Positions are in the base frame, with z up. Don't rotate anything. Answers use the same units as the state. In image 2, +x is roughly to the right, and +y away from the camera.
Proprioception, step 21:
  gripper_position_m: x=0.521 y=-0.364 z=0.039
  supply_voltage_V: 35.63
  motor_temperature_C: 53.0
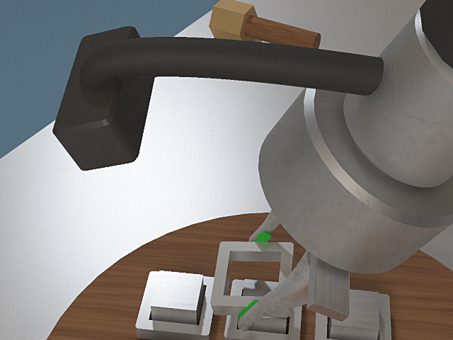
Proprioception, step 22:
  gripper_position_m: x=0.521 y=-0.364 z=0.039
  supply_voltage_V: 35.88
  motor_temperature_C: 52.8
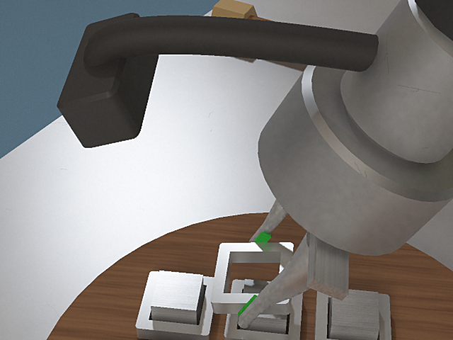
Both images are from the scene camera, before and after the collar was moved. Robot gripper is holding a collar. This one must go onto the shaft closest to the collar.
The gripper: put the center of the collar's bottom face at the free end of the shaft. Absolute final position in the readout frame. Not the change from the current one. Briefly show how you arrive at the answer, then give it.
Now at x=0.521 y=-0.364 z=0.039
Move by x=0.006 y=-0.001 z=-0.011
x: 0.521 + 0.006 = 0.527
y: -0.364 - 0.001 = -0.365
z: 0.039 - 0.011 = 0.028
So: x=0.527 y=-0.365 z=0.028
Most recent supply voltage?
35.88 V
